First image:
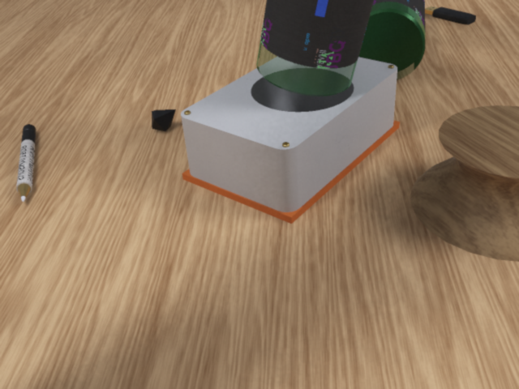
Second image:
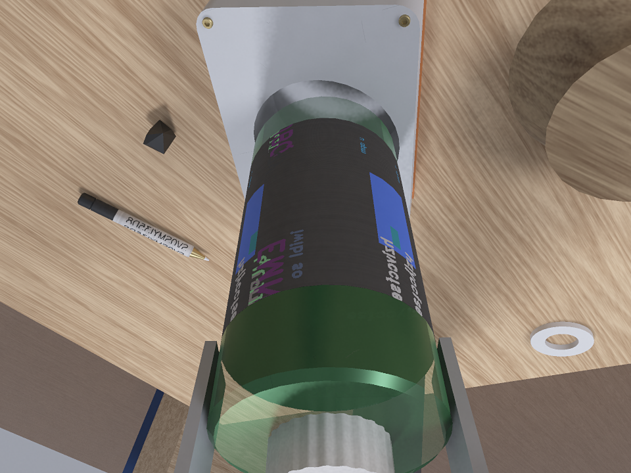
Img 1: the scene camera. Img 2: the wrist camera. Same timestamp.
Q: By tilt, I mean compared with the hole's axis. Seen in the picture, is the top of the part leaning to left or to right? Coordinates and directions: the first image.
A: right

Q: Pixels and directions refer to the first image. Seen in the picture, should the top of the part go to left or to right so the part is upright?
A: left
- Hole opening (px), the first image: (302, 88)
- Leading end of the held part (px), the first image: (303, 74)
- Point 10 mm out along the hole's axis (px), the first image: (301, 73)
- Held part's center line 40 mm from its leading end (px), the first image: (316, 13)
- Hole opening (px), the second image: (325, 145)
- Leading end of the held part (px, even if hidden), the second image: (323, 159)
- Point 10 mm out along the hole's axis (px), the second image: (321, 160)
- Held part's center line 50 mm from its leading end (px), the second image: (325, 235)
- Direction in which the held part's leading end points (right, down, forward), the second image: [0.00, -0.67, 0.74]
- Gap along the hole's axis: 9.8 mm
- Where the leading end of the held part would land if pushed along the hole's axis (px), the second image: (327, 145)
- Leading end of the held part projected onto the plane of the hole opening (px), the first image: (303, 88)
